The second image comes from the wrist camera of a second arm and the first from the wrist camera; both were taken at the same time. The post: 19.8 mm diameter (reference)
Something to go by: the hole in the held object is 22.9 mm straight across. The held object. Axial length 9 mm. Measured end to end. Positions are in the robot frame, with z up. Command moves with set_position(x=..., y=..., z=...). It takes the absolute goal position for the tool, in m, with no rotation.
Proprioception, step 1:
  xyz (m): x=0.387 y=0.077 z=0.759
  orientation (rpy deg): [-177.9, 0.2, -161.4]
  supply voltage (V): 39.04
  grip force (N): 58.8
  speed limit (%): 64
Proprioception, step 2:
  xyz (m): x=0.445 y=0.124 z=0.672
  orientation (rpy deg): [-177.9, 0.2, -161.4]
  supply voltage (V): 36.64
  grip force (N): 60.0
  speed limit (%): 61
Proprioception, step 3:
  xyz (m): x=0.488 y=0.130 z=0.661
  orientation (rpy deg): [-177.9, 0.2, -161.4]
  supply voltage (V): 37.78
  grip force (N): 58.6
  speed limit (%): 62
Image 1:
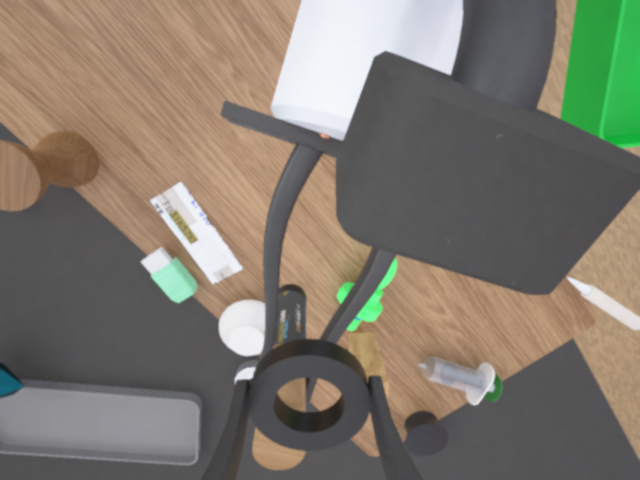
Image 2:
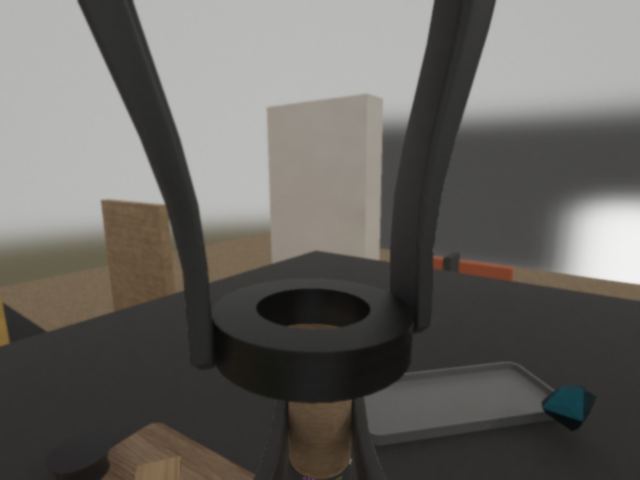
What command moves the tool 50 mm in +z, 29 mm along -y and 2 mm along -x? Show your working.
Now at x=0.488 y=0.130 z=0.661
Move by x=-0.002 y=-0.029 z=0.050
x: 0.488 - 0.002 = 0.486
y: 0.130 - 0.029 = 0.101
z: 0.661 + 0.050 = 0.711
Answer: set_position(x=0.486, y=0.101, z=0.711)
